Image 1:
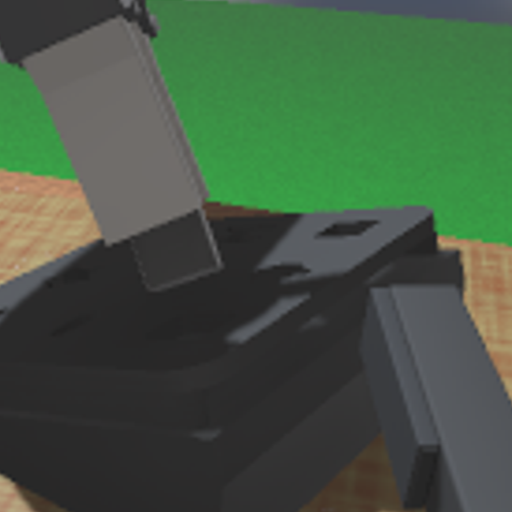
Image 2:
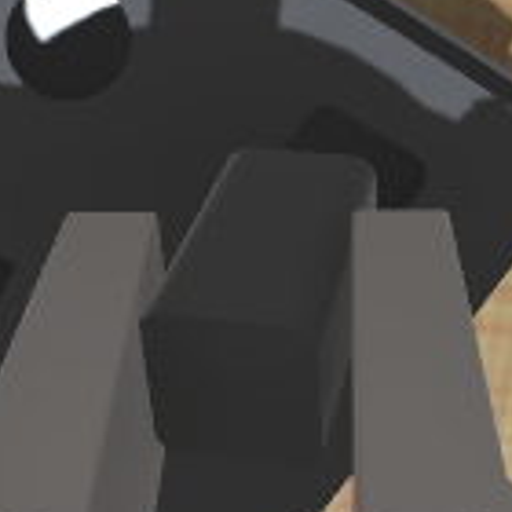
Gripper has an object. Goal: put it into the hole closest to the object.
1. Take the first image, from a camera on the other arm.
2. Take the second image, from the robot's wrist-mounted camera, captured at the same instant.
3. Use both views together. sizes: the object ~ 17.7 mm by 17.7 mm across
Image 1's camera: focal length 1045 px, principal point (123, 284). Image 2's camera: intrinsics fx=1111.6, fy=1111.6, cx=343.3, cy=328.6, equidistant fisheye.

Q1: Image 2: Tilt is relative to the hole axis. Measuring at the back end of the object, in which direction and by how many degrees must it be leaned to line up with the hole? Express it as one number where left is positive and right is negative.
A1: -19°
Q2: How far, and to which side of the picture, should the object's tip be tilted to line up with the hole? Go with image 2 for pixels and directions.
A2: 19° to the left
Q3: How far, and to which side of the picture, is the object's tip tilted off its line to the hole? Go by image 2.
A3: 19° to the right
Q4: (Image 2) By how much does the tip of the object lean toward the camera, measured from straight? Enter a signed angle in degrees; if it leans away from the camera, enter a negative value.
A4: 4°
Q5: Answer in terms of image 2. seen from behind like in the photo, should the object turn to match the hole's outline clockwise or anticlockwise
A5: clockwise
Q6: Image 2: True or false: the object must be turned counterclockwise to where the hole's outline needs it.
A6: False
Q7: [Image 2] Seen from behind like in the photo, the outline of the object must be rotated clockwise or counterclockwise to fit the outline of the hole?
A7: clockwise
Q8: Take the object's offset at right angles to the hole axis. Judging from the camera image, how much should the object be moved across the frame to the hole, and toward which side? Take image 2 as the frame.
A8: 5.1 mm toward the right
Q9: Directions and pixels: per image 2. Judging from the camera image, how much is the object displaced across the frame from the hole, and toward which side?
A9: 5.1 mm toward the left
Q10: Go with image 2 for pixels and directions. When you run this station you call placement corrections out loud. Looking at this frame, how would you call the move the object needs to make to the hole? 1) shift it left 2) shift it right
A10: 2
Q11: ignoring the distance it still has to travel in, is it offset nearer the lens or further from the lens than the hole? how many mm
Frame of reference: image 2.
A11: nearer the lens, 2.2 mm
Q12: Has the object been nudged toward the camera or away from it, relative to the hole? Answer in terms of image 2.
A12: Toward it
